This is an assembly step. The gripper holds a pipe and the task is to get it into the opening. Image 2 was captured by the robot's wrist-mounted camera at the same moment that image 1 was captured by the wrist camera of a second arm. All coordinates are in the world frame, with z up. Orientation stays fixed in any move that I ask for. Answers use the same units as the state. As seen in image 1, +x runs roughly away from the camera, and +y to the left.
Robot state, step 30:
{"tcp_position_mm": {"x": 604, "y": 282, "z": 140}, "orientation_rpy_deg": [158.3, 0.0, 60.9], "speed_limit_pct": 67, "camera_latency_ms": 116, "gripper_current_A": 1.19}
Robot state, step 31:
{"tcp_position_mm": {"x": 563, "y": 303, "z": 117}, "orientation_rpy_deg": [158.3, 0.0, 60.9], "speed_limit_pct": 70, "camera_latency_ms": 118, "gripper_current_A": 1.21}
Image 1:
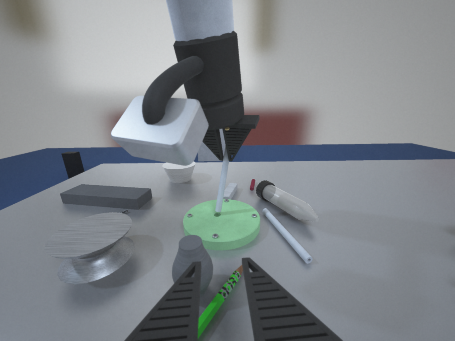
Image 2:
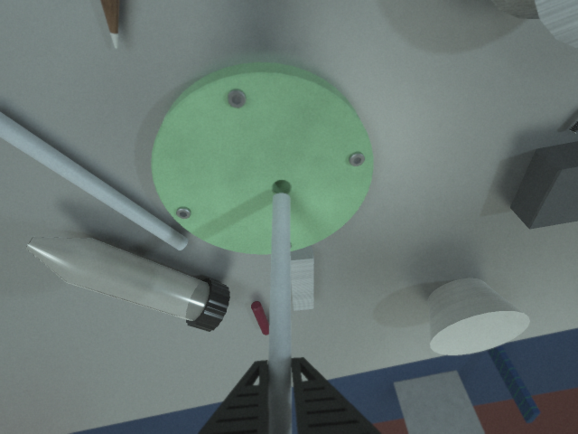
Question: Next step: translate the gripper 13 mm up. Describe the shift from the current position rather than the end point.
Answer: {"x": 0, "y": 0, "z": 13}

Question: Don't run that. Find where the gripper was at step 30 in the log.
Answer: {"x": 604, "y": 282, "z": 140}
